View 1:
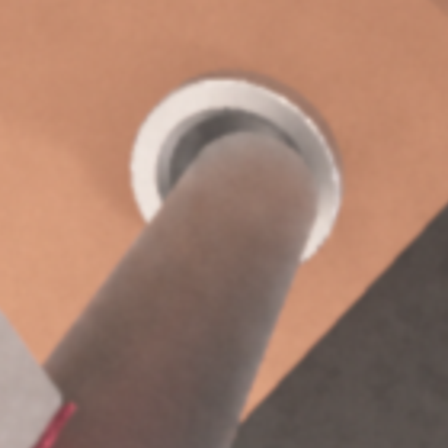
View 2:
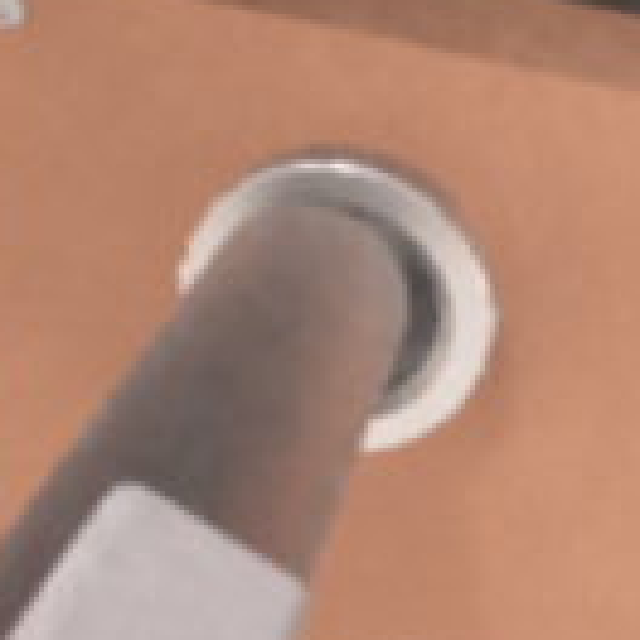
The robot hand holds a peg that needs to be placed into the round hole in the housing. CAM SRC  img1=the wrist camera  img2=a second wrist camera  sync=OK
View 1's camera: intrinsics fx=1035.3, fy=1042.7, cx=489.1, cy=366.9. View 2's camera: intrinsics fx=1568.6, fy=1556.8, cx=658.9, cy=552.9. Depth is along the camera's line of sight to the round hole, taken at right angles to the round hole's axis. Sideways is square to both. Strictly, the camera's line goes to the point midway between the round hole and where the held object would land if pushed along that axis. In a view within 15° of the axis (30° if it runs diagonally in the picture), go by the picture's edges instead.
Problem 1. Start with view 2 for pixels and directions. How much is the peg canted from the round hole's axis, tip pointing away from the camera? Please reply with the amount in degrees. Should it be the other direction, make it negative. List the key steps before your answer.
If it were straight, the peg would be seen about 25° from end-on
It's seen about 24° from end-on
Its back end leans 25 - 24 = 1° closer to the camera, so its tip points farther from the camera
So: +1
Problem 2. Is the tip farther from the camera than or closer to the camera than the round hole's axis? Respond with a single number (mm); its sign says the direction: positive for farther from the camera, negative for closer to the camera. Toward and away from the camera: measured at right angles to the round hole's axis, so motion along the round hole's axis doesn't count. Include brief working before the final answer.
View 2: tip at [308, 299], round hole at [336, 316]
View 1: tip at [253, 196], round hole at [234, 185]
Let g be the gap along the axis, d the offset away from view 2's camera, and s the offset to the right in view 2
s ≈ -3.8 mm
In view 2 it looks -0.4 mm out along the axis: 0.42 g + 0.91 d + 0.02 s = -0.4
In view 1 it looks -0.3 mm out along the axis: 0.41 g - 0.35 d + 0.84 s = -0.3
Solving: g = 4.8 mm, d = -2.6 mm
So: -2.6
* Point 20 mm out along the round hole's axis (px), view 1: [207, 226]
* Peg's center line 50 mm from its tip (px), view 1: [184, 324]
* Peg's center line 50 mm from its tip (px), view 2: [205, 490]
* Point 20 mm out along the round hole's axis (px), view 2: [305, 383]
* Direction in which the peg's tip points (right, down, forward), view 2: [0.00, -0.50, 0.87]
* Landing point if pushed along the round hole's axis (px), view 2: [316, 285]
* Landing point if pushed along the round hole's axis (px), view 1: [259, 187]
